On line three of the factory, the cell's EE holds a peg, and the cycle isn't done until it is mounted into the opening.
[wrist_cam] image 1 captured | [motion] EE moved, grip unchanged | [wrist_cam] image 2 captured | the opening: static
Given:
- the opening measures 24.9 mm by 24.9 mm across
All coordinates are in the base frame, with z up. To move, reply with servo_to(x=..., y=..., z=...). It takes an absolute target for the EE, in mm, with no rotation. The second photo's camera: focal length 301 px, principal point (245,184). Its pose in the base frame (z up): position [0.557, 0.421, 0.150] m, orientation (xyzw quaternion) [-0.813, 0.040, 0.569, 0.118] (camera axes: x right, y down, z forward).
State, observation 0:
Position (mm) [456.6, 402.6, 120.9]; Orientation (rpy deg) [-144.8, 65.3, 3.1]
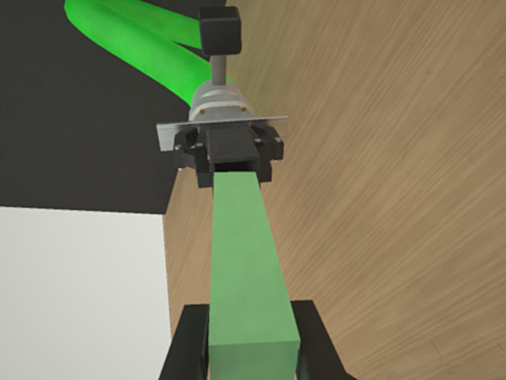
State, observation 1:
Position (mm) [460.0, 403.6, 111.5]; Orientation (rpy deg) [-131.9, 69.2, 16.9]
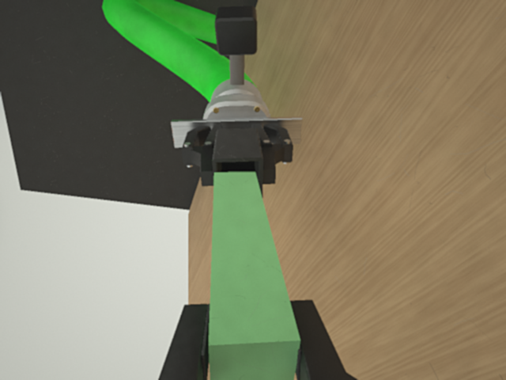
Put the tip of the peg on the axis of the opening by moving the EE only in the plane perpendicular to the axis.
servo_to(x=460.9, y=404.0, z=109.4)
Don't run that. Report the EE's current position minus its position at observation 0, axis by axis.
[3.4, 1.0, -9.4]
